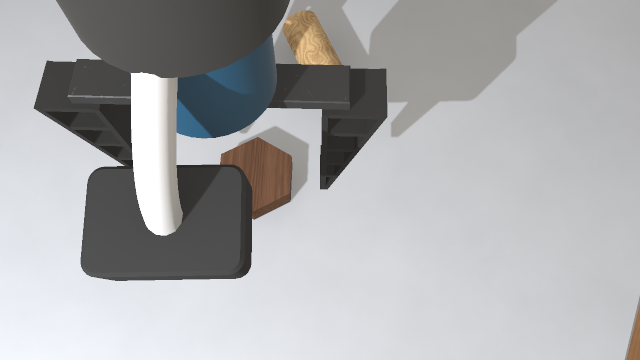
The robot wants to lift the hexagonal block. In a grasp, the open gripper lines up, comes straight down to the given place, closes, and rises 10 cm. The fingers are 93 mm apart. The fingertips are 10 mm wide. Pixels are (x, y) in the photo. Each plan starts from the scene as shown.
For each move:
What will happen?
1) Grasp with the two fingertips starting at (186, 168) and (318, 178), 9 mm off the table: It's held firmly, and lifts cleanly.
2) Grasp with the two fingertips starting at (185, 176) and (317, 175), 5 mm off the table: It's held firmly, and lifts cleanly.
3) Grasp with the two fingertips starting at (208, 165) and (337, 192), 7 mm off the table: It's held firmly, and lifts cleanly.
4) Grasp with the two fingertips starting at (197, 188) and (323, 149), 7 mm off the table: It's held firmly, and lifts cleanly.
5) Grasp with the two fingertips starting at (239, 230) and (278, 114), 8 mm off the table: It's held firmly, and lifts cleanly.
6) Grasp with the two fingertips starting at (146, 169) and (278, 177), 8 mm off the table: A finger hits the hexagonal block on the way in.
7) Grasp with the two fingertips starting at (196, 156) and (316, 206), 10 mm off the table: It's held firmly, and lifts cleanly.
